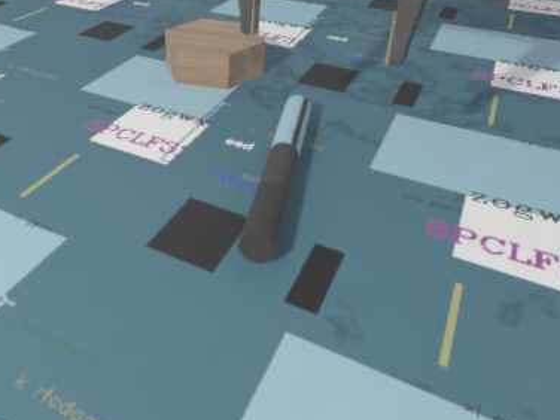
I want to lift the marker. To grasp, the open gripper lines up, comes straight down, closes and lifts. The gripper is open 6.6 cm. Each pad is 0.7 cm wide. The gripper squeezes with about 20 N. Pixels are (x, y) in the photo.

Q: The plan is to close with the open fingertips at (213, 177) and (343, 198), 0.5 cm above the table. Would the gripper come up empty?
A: No.
